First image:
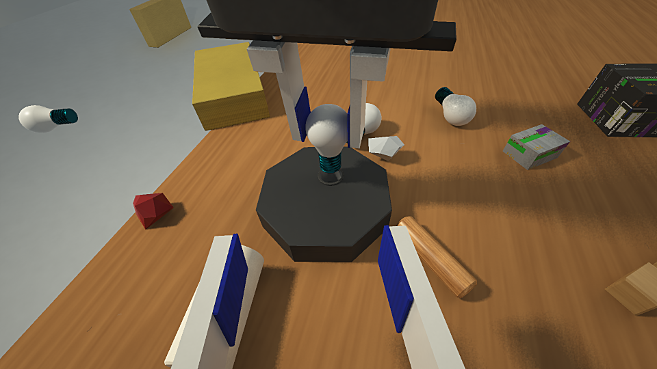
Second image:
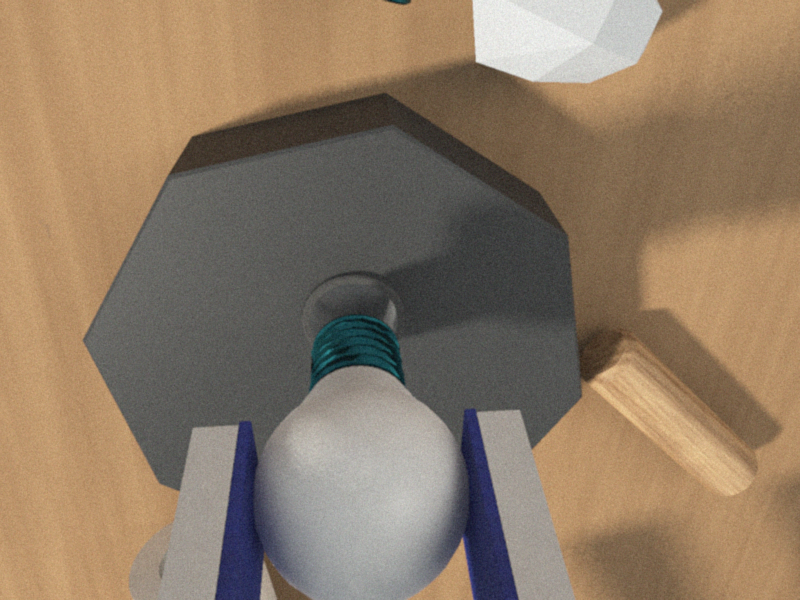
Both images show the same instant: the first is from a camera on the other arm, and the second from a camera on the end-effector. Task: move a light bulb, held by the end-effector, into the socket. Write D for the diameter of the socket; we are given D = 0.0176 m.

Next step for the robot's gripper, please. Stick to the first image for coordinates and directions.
It's lined up and straight, so guide it straight in.
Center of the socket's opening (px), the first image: (330,174)
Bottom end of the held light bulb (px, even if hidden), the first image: (330,166)
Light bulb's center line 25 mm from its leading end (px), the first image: (329,140)
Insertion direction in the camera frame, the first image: [0.05, 0.67, 0.74]
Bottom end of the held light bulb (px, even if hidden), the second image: (355,349)
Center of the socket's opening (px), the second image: (353,321)
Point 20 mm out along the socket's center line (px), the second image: (355,382)
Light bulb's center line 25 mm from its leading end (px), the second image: (359,439)
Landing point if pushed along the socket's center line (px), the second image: (355,321)
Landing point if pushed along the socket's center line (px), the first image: (331,174)
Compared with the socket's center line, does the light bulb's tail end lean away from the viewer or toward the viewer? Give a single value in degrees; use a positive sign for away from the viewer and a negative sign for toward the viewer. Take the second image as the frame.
0.4
